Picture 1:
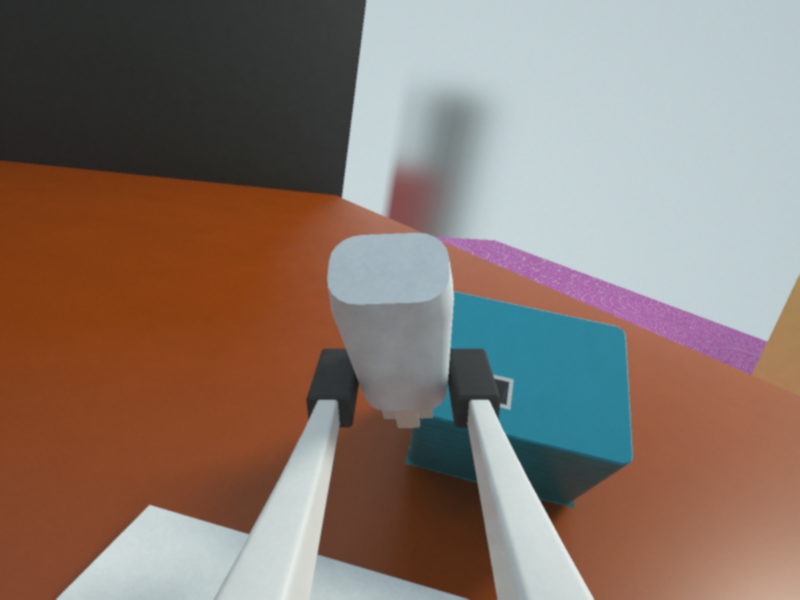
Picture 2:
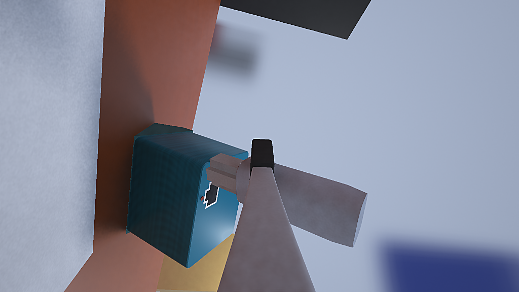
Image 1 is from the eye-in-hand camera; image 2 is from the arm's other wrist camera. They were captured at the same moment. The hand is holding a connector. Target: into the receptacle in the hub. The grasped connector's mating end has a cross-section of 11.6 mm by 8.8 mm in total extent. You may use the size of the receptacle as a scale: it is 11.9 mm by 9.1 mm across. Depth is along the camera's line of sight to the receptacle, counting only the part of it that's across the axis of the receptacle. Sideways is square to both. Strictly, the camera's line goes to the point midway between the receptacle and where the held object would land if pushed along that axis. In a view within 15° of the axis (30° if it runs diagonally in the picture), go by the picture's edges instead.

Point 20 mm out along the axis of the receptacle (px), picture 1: (501, 351)

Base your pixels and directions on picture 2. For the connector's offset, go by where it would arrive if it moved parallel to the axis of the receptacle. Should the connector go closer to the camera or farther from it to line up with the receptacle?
Farther

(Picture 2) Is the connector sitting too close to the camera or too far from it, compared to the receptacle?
Too close
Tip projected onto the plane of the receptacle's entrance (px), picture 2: (200, 162)
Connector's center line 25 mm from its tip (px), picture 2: (267, 187)

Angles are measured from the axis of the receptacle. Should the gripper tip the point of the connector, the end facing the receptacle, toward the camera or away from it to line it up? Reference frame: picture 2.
Toward the camera

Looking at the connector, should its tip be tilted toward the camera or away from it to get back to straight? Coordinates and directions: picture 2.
toward

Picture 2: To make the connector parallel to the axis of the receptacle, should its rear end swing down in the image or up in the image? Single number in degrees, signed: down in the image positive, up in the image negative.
1

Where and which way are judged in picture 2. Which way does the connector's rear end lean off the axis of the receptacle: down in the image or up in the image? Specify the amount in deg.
1° up
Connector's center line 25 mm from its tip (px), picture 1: (402, 363)
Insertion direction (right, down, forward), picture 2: [-0.87, -0.28, 0.40]
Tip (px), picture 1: (408, 405)
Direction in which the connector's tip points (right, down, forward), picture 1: [0.06, 0.52, 0.85]

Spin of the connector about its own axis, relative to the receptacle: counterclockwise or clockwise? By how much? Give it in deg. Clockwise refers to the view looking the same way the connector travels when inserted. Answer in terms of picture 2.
14° counterclockwise

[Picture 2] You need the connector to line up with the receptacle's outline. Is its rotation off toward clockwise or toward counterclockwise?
It's off toward counterclockwise.
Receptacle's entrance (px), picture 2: (213, 192)
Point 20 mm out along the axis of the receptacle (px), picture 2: (248, 208)
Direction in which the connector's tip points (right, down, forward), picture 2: [-0.84, -0.22, 0.50]
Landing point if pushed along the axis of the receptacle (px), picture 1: (407, 418)
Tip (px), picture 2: (215, 168)
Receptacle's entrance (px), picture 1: (486, 388)

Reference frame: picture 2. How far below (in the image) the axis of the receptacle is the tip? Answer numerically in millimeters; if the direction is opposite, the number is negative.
-10.3

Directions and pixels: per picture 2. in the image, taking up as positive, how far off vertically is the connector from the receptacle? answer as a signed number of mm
+10.3 mm

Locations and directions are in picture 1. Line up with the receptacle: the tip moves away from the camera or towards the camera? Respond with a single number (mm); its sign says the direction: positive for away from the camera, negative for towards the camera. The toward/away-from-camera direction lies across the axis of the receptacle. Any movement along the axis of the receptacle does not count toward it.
14.8
